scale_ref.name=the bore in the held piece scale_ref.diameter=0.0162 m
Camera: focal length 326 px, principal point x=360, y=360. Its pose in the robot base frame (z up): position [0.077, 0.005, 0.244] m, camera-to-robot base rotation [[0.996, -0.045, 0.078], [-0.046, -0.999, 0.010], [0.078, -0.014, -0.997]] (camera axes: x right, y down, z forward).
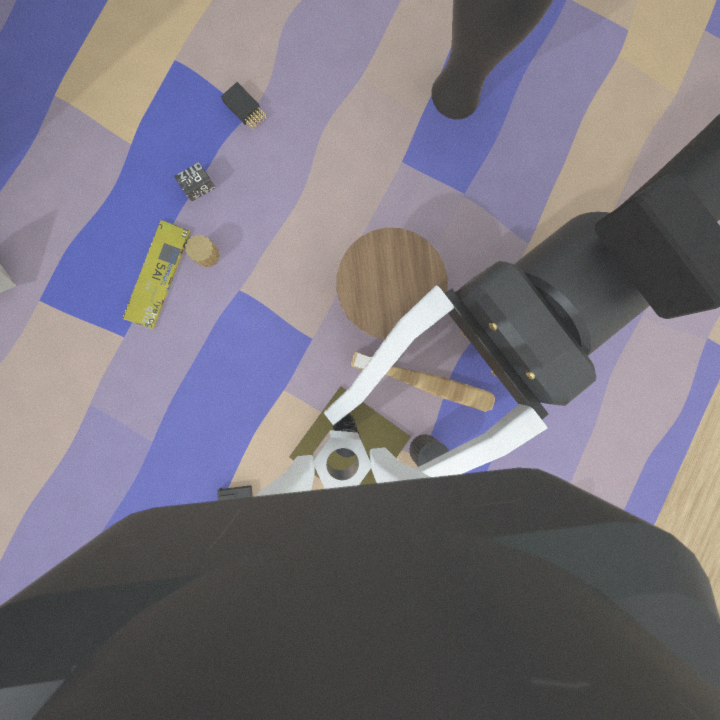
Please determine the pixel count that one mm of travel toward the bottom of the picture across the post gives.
1.8

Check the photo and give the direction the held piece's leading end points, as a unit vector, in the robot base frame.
[-0.03, 0.06, -1.00]

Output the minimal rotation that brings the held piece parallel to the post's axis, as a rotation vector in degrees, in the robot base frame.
[-3, -2, 0]

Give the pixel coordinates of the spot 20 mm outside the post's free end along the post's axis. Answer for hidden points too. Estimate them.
x=348, y=453

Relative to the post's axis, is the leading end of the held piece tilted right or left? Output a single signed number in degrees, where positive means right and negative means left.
-2

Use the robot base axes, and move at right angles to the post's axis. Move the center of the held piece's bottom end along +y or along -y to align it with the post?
+y

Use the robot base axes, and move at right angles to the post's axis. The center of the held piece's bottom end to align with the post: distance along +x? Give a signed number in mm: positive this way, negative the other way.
4

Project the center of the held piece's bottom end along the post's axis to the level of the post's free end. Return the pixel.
x=341, y=453

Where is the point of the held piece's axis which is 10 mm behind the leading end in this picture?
x=342, y=461

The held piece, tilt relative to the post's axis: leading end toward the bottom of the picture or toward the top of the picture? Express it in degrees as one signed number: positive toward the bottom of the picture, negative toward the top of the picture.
-3

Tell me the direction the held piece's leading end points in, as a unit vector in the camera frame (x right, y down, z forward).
[-0.11, -0.05, 0.99]

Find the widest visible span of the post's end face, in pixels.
27

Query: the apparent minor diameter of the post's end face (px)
26

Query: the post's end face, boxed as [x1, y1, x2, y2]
[334, 430, 360, 456]

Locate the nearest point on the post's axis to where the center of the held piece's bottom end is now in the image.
x=347, y=444

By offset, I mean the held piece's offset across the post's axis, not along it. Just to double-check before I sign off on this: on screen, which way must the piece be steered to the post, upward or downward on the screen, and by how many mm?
Upward, 5 mm

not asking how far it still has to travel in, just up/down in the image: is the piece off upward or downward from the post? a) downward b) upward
a

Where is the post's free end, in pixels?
x=347, y=443

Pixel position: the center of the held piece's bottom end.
x=341, y=455
